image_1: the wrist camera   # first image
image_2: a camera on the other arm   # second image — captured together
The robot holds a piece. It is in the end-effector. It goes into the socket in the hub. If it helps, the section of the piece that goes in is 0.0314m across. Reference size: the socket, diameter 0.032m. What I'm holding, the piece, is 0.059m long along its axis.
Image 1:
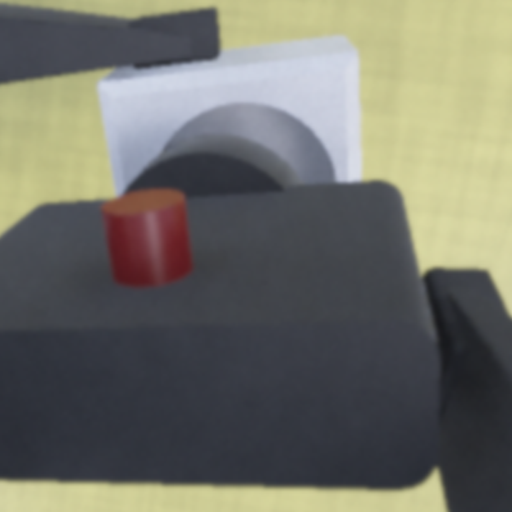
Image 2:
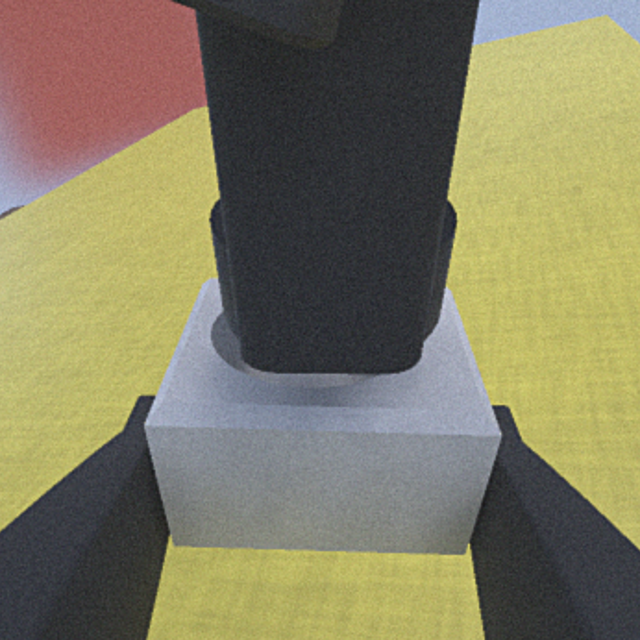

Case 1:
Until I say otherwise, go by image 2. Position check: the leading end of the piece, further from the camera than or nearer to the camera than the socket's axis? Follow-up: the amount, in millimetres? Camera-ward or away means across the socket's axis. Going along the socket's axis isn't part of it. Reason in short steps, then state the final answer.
Image 2: leading end at (331, 309), socket at (312, 329)
Image 1: leading end at (220, 225), socket at (242, 197)
Let g be the gap along the axis, d the offset away from image 2's camera, and s the offset to the right in image 2
s ≈ 2.9 mm
In image 2 it looks 2.9 mm out along the axis: 0.87 g + 0.49 d - 0.01 s = 2.9
In image 1 it looks -3.4 mm across the axis (right is positive): 0.98 d + 0.18 s = -3.4
Solving: g = 5.6 mm, d = -4.0 mm
So: 4.0 mm nearer

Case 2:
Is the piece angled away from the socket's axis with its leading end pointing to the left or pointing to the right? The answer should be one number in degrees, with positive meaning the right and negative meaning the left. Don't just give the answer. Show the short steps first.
Leading end at (331, 309)
30 mm back along its center line: (335, 67)
If it were straight, that would be at (340, 62)
The difference has a component of 5.6 px to the left
At about 9.14 px/mm, that's 5.6 / 9.14 = 0.6 mm
Its back end leans asin(0.6 / 30) = 1° that way, so its leading end points to the right
So: 1

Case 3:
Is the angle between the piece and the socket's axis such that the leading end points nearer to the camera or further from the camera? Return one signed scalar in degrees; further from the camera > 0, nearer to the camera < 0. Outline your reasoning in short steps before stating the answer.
If it were straight, the piece would be seen about 63° from end-on
It's seen about 57° from end-on
Its back end leans 63 - 57 = 6° nearer to the camera, so its leading end points further from the camera
So: 6
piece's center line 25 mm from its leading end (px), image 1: (193, 282)
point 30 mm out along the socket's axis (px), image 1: (237, 261)
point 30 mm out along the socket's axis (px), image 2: (314, 112)
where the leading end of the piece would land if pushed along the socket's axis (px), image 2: (330, 342)
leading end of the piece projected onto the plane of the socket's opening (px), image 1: (221, 215)
